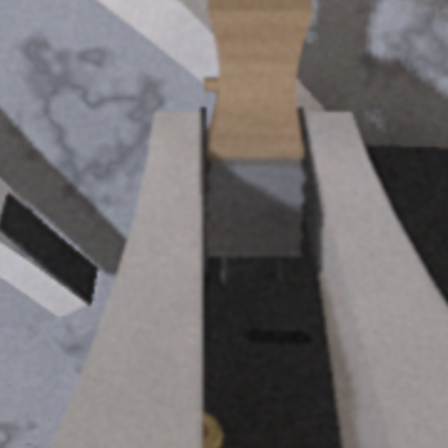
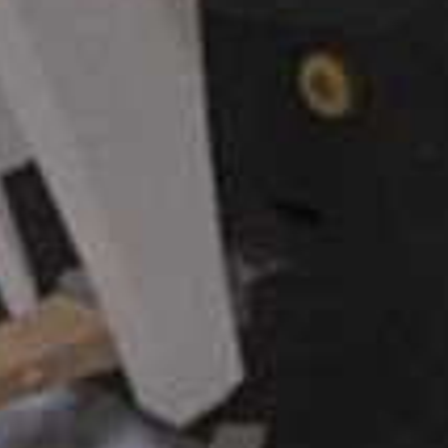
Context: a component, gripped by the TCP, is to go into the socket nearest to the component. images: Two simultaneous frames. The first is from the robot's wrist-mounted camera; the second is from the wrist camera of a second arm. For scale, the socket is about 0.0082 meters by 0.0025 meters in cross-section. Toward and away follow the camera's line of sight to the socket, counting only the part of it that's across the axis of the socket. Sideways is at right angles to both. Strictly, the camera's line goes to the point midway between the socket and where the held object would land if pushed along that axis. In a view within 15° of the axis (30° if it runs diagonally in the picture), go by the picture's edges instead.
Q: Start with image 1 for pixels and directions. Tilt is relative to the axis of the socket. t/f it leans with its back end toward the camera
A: true
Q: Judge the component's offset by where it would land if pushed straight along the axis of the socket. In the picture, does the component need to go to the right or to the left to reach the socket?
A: It needs to go to the right.
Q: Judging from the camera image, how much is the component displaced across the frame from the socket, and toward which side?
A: 3.5 mm toward the left
